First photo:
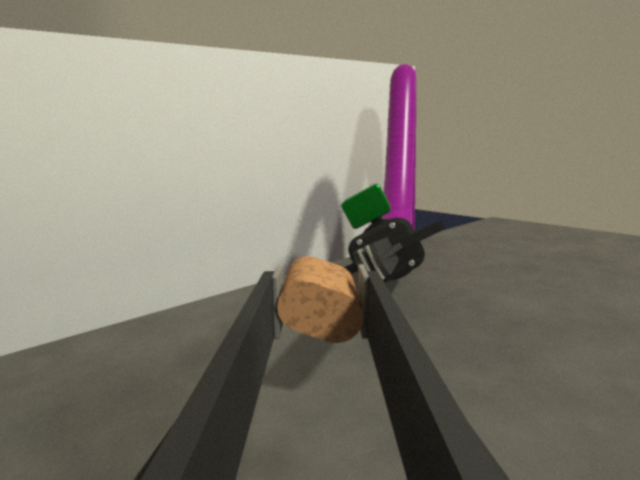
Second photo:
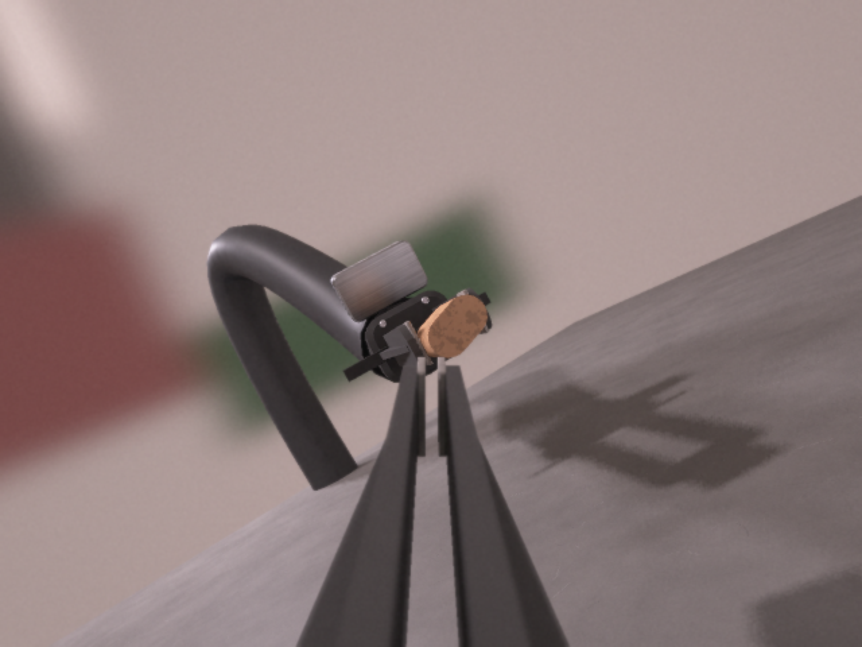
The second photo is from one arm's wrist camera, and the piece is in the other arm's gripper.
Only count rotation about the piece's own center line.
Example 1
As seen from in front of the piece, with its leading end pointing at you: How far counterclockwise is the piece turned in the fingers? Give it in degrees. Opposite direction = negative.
20
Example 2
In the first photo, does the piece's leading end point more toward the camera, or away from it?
Away
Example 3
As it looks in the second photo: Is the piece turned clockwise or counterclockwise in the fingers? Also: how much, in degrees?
Counterclockwise, 20°
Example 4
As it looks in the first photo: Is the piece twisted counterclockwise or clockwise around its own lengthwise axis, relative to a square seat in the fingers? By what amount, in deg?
Clockwise, 20°
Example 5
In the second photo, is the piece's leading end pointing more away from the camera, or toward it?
Toward
